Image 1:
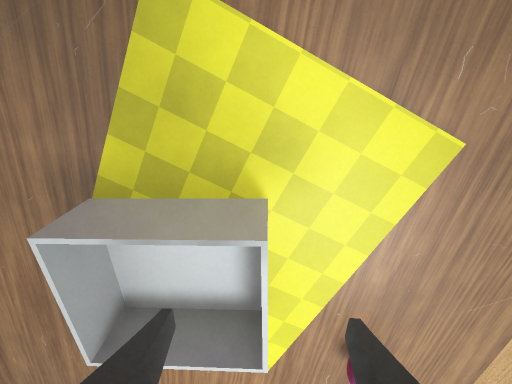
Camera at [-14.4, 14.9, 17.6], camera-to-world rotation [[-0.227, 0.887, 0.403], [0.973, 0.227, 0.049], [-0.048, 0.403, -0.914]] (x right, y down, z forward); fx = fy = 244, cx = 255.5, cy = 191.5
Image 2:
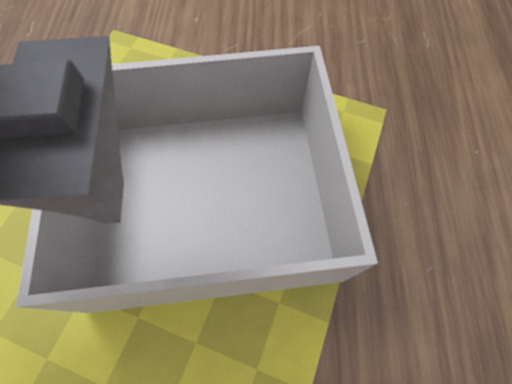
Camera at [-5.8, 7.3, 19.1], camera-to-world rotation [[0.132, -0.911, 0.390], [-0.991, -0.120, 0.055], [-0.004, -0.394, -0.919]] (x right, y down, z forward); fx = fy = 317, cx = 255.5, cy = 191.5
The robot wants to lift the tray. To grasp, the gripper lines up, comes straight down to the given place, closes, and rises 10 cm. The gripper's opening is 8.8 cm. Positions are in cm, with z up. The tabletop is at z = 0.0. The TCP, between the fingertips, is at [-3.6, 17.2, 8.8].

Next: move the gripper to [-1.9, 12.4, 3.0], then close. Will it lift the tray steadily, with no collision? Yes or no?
No
